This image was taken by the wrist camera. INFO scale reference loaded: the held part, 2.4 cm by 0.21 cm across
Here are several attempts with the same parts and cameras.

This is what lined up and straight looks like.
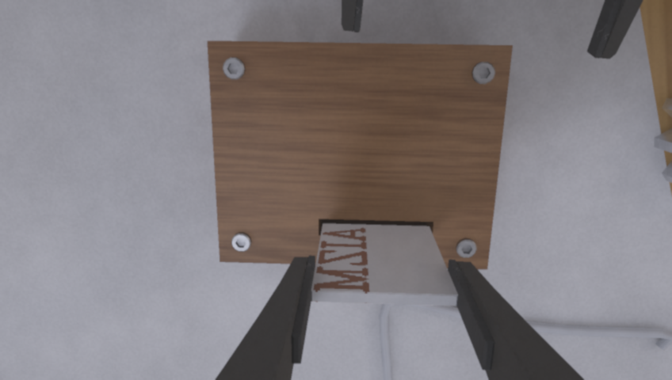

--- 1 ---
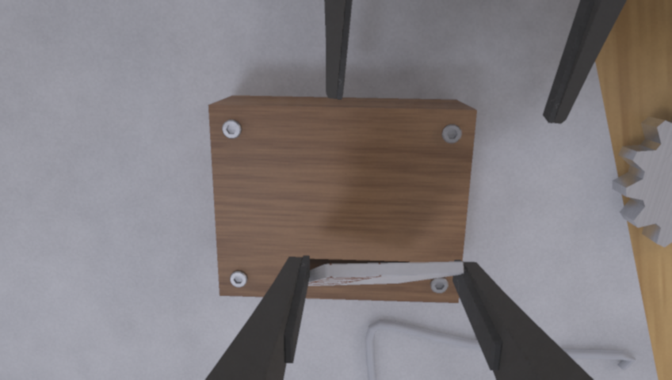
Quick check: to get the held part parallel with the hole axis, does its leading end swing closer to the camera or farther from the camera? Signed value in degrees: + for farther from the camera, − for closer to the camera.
-30
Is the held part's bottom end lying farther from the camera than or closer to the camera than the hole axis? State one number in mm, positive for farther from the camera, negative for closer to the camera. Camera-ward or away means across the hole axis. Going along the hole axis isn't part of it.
-3.5
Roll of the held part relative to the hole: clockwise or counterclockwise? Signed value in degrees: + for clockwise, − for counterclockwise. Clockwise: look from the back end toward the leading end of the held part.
0
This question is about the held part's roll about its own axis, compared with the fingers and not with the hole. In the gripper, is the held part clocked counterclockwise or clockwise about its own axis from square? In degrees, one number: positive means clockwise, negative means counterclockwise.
-4
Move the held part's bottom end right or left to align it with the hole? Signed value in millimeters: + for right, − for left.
2.7
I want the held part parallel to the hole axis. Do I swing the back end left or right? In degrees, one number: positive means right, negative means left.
-15
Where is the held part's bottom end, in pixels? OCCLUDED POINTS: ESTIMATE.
(347, 280)

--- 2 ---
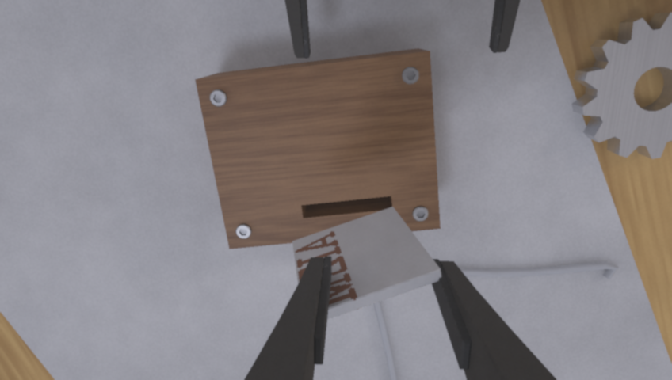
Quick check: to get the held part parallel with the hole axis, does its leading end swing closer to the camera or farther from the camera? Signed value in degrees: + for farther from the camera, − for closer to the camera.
-1
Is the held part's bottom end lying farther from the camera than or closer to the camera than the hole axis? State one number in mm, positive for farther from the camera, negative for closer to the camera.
-5.6
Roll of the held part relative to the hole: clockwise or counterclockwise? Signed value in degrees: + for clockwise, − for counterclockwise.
-10
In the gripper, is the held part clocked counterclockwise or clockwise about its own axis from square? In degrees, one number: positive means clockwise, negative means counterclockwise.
-18
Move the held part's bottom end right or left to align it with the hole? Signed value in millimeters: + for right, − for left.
0.5
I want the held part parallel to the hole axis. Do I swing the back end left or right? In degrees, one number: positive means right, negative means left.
-10
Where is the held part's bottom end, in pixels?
(344, 227)

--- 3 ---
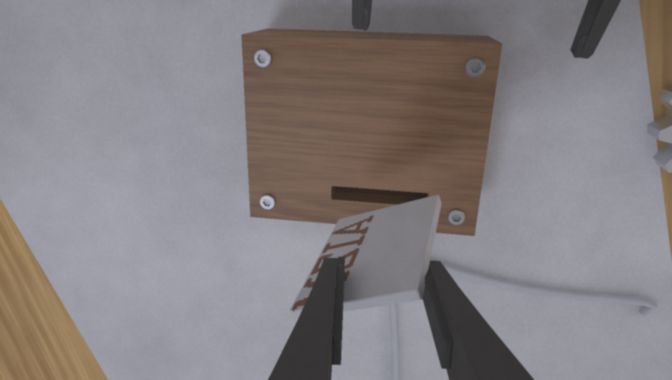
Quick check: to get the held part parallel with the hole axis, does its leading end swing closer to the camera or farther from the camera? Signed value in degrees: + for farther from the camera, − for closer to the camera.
7
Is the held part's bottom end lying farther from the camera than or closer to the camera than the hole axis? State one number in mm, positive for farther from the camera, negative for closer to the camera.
-5.8
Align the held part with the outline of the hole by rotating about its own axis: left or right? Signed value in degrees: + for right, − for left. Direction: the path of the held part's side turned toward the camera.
24
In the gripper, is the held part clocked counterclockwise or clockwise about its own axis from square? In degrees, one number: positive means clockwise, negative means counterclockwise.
-25
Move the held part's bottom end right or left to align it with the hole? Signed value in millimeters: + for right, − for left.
-2.7
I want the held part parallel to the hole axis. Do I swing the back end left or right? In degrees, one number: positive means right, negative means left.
7
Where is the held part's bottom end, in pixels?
(388, 211)

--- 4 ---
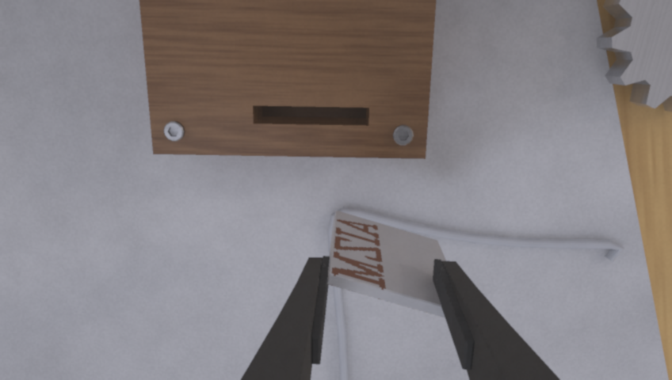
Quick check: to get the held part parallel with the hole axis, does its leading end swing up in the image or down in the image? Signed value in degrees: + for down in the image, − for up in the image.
0
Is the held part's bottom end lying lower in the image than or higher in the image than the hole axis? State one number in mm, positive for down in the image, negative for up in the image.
25.0
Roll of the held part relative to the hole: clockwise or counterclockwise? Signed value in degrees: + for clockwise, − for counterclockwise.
16
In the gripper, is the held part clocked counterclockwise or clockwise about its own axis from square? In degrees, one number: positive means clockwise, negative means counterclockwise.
16
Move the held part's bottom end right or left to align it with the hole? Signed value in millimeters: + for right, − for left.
-16.9
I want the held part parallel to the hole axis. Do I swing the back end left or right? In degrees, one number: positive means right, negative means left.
1
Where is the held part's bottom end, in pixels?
(385, 229)
